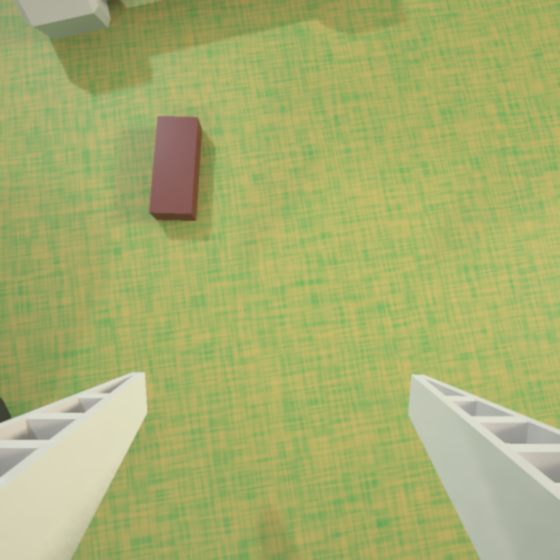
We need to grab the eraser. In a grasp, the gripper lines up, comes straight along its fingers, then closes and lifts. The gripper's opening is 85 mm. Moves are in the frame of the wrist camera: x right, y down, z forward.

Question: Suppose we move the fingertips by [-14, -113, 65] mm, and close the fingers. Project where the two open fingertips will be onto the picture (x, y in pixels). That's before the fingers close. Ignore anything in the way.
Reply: [165, 124] and [336, 126]

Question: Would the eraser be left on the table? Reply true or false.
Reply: true

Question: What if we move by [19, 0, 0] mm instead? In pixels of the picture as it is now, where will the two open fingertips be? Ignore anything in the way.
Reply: [204, 392] and [468, 394]

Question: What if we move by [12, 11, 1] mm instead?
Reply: [184, 426] and [446, 428]
